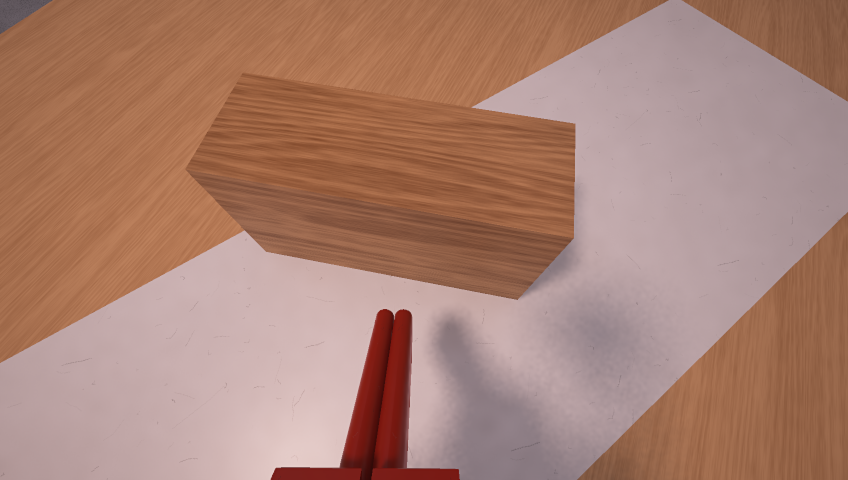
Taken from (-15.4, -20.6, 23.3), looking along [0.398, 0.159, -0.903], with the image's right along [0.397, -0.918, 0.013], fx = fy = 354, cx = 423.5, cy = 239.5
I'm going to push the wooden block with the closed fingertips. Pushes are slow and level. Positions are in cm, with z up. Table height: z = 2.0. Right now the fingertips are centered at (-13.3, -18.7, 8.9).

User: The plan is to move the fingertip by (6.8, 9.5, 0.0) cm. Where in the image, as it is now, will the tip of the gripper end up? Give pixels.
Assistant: (285, 137)

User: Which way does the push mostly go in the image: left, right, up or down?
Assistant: up

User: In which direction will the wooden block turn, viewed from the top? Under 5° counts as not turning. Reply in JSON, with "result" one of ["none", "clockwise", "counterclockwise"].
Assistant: {"result": "clockwise"}

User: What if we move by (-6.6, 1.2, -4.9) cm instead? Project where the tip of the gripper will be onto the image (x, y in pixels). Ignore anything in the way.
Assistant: (315, 477)

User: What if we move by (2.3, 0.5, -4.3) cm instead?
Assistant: (410, 304)

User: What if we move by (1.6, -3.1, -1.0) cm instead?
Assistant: (477, 333)
